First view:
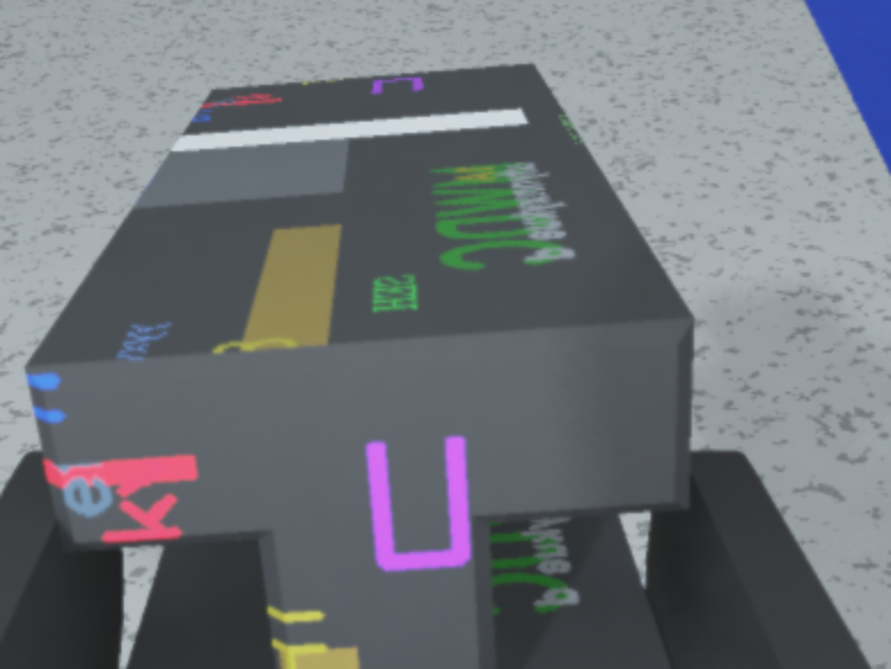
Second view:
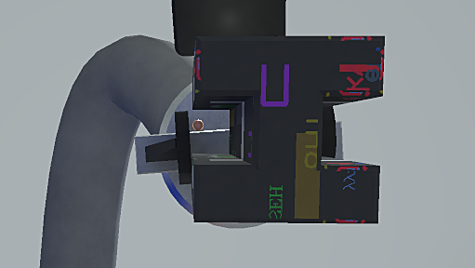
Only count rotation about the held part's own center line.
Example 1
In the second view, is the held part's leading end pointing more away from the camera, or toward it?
toward
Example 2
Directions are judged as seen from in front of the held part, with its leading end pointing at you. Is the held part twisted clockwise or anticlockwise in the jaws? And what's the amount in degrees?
clockwise, 4 degrees
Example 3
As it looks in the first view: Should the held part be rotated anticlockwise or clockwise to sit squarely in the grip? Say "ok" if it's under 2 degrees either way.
clockwise
